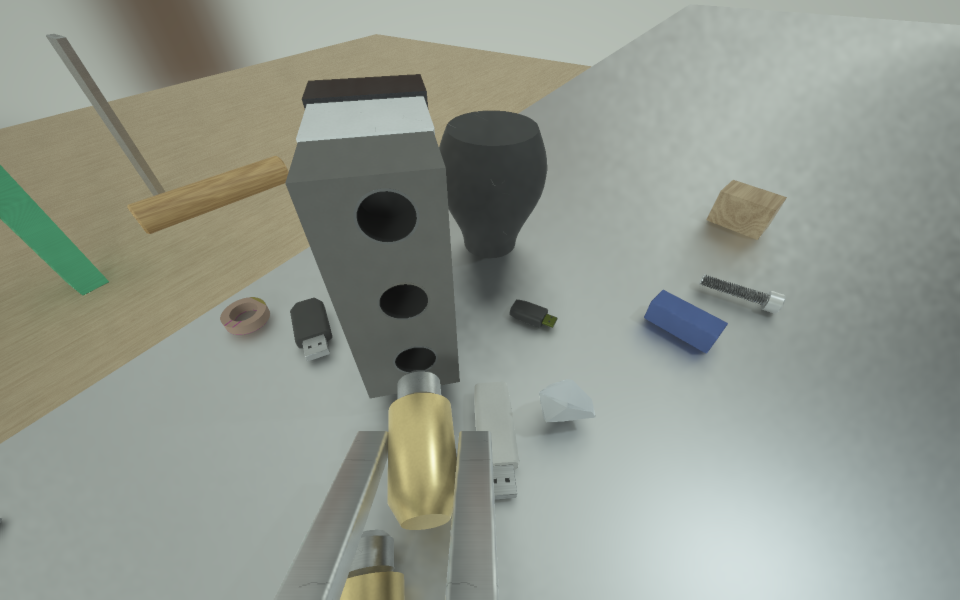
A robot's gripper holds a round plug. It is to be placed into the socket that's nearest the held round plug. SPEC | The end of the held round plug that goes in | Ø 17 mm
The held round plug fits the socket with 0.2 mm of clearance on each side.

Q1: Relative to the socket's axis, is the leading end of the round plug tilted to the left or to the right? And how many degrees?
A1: right, 3°
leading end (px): [418, 378]
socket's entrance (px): [415, 360]
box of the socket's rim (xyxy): [395, 347, 435, 372]
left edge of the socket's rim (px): [395, 363]
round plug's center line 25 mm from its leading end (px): [421, 436]
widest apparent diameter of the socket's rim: 41 px
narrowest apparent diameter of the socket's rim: 24 px
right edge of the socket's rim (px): [435, 357]
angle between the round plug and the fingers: 30°
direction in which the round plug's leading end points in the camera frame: [-0.15, -0.71, 0.69]
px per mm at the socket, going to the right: 2.4
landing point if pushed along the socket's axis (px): [416, 359]
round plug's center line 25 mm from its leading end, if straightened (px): [425, 435]
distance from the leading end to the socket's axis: 1 mm
